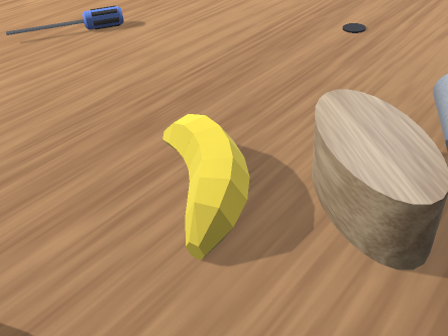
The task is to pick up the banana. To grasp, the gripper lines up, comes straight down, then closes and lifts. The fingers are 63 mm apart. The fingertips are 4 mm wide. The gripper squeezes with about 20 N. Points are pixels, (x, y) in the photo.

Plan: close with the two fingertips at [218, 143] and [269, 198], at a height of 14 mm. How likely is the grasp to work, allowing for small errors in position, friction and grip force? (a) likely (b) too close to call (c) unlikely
c
